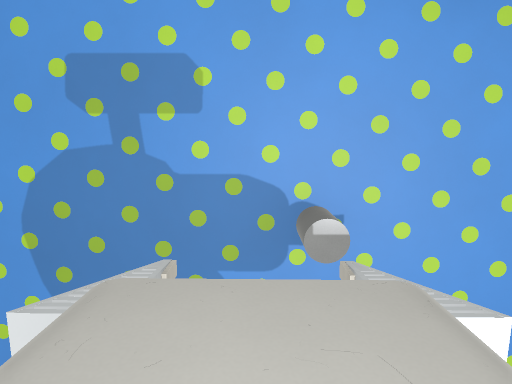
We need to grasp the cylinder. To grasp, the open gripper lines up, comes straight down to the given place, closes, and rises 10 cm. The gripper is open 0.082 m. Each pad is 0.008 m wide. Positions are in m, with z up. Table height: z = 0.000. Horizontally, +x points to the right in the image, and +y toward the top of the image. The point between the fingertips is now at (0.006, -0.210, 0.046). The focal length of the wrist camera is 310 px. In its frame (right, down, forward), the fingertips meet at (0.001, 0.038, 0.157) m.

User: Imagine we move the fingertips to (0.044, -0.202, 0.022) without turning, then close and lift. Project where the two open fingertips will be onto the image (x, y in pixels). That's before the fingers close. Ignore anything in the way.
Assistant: (253, 238) and (395, 239)

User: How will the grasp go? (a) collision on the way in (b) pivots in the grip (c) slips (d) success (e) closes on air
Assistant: d

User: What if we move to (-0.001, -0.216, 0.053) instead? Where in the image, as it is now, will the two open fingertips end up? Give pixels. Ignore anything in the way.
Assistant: (159, 284) and (328, 285)

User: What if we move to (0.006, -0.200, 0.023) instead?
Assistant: (186, 235) and (329, 237)
